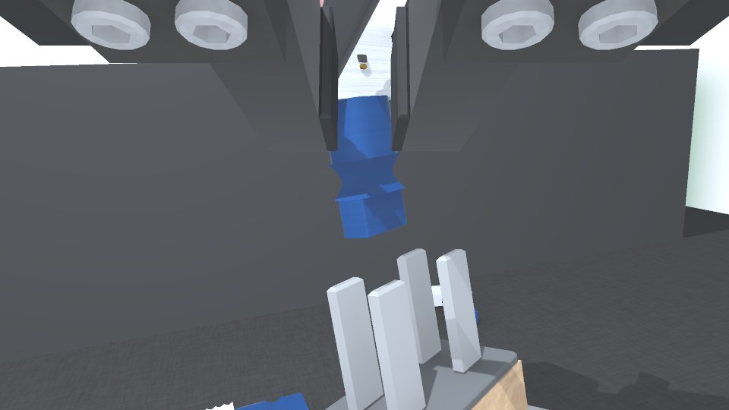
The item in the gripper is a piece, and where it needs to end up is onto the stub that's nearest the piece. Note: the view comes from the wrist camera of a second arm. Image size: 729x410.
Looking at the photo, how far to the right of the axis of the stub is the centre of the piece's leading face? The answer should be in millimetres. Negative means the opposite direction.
-0.1

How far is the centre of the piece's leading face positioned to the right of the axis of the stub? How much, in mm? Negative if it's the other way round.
-0.1

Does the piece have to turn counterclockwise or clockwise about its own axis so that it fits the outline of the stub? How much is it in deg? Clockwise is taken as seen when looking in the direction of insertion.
0 degrees

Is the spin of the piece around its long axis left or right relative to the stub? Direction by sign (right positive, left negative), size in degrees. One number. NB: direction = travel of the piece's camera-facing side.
0

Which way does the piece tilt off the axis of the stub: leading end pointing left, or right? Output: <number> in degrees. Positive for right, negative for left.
0

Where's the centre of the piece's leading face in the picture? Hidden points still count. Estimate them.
[376, 231]

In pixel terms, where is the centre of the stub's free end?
[386, 285]

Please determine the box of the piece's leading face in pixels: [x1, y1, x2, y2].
[343, 223, 408, 238]

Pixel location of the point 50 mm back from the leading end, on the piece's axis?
[358, 119]

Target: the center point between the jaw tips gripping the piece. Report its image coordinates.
[351, 89]

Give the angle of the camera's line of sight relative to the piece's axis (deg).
81 degrees

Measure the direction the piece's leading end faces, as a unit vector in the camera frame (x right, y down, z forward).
[0.17, 0.98, 0.10]

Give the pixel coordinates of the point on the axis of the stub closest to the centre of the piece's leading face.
[376, 231]

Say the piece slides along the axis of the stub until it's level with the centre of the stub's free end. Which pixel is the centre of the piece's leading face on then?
[386, 285]
